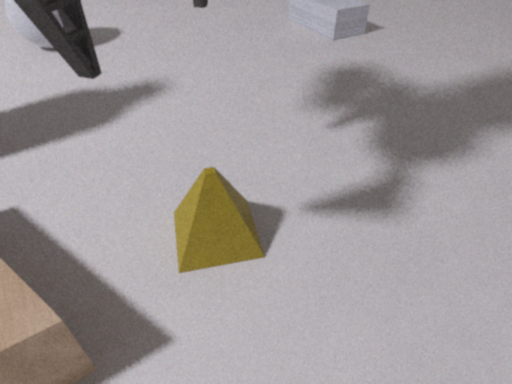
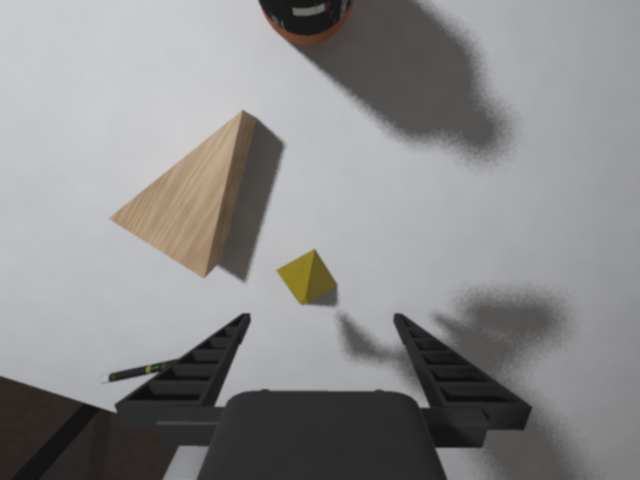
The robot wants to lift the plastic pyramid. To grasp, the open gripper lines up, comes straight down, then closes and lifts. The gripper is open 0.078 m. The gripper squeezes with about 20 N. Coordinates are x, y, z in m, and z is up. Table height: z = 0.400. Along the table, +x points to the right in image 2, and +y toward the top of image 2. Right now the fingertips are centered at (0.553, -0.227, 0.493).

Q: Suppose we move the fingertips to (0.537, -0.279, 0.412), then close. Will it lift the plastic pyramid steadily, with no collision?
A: No

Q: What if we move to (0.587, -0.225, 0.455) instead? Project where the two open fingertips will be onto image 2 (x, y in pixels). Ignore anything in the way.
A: (314, 281) and (428, 281)

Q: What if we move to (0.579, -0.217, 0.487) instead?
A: (299, 296) and (439, 296)
